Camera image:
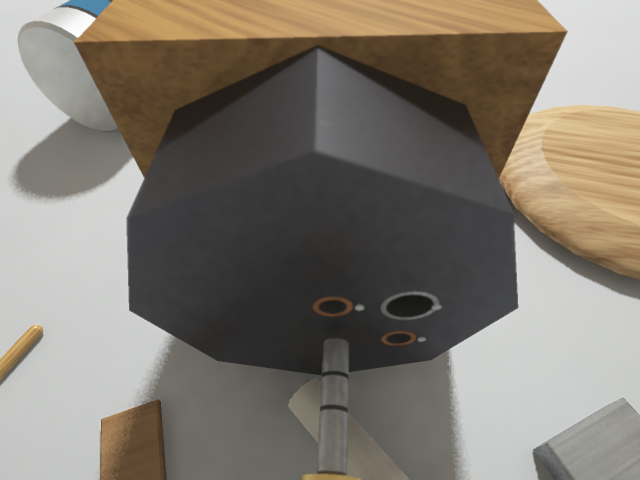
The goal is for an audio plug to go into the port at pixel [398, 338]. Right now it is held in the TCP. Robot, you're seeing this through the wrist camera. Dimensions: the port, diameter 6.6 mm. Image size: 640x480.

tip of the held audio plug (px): [336, 339]
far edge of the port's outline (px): [398, 343]
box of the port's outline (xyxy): [386, 333, 411, 343]
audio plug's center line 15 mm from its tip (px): [334, 401]
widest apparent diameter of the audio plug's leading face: 17 px
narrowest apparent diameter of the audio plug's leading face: 7 px
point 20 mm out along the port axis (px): [409, 420]
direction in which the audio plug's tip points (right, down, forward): [0.06, -0.78, 0.62]
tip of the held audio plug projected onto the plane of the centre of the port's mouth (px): [336, 333]
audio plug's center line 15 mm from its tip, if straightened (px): [337, 401]

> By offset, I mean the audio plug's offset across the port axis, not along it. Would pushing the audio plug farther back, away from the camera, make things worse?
No

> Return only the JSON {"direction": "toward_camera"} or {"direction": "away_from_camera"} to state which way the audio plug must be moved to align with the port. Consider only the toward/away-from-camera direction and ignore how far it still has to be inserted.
{"direction": "away_from_camera"}

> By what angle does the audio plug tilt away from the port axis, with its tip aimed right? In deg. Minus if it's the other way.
+3

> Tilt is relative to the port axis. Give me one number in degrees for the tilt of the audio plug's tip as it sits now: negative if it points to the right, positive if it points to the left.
-3°

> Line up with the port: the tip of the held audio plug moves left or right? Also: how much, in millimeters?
16.1 mm right

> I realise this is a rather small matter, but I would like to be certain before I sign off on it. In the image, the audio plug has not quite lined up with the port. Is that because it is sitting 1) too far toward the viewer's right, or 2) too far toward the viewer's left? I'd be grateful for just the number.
2
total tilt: 3 degrees
